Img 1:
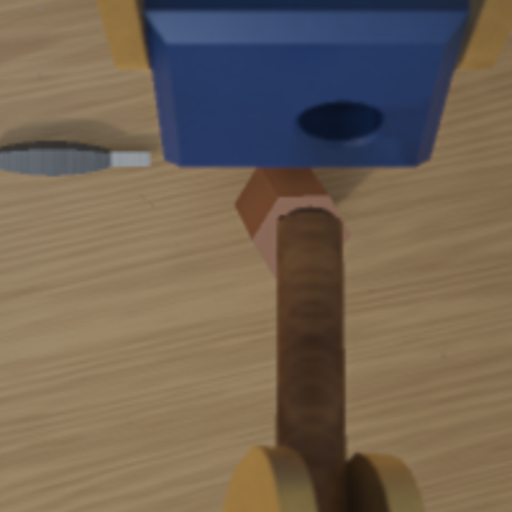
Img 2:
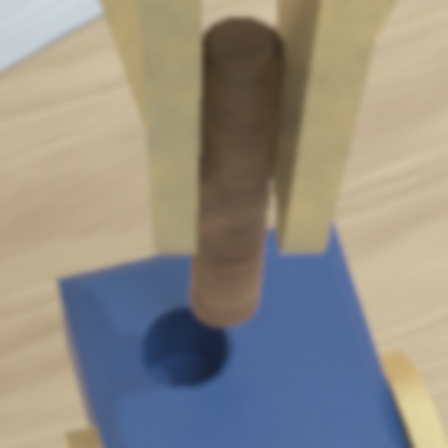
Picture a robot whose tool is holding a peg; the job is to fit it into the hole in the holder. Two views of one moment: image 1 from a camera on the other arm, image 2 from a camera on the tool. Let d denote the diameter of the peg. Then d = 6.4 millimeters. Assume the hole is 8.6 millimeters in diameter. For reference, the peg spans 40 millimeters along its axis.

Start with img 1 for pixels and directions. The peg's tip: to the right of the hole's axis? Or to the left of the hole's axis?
Left
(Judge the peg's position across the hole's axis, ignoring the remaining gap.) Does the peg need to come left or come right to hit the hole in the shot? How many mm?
Right, 3 mm
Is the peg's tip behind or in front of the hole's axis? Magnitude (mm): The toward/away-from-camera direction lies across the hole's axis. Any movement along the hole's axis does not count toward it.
In front, 1 mm
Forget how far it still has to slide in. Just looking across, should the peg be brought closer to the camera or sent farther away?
farther away
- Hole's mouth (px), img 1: x=340, y=125
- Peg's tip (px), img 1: x=309, y=215
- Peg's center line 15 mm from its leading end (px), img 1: x=310, y=363
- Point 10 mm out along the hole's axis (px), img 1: x=343, y=215
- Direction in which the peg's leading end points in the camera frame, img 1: [0.01, -0.93, 0.36]
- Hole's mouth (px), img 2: x=185, y=344
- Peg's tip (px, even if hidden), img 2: x=224, y=301
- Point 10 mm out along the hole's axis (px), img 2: x=186, y=301
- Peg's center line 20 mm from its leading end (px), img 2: x=231, y=191
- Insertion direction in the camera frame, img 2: [0.00, 0.30, 0.95]
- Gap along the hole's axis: 11 mm
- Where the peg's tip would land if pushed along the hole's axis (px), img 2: x=221, y=347
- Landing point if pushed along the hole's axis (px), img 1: x=308, y=119
